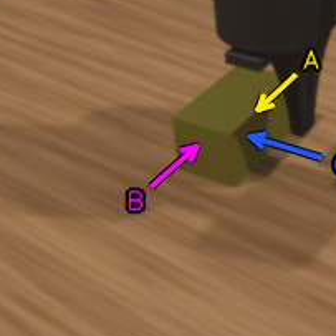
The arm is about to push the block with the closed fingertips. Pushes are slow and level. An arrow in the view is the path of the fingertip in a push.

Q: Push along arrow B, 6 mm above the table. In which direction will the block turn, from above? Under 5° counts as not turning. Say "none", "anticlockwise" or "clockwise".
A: clockwise
